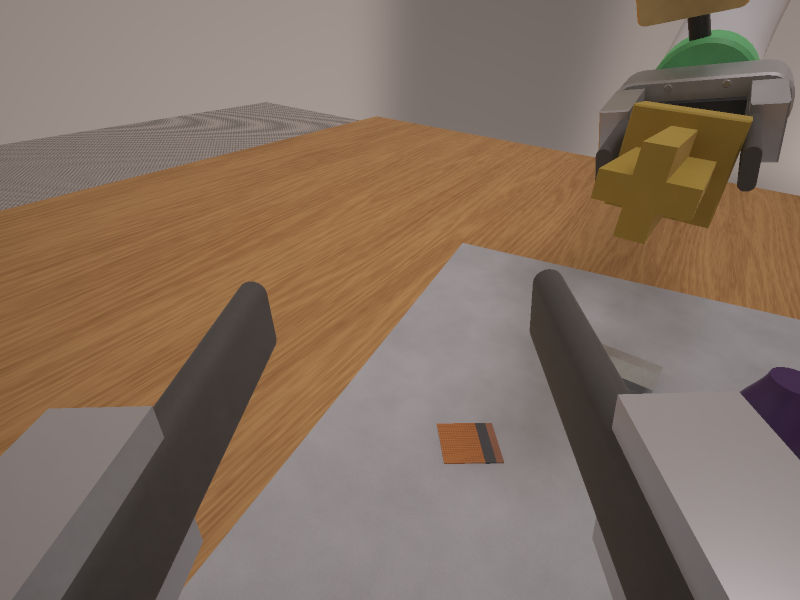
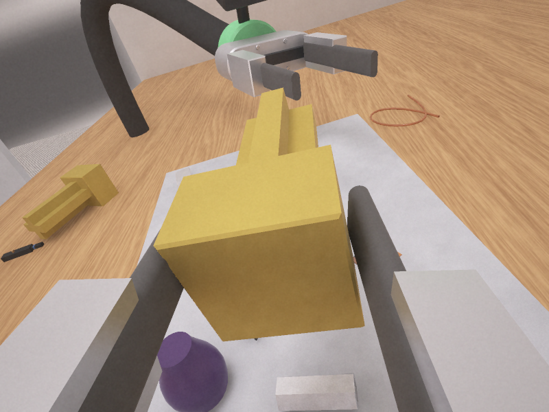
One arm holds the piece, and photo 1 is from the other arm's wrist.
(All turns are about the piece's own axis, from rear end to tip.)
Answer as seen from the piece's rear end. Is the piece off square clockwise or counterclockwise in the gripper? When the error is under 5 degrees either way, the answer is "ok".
Counterclockwise
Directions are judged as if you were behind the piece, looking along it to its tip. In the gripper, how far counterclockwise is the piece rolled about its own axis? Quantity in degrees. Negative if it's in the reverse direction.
12
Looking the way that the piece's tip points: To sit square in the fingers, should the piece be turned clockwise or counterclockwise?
Clockwise
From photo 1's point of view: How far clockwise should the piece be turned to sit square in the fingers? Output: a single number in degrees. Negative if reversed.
-12
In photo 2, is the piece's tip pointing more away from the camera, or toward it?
Away
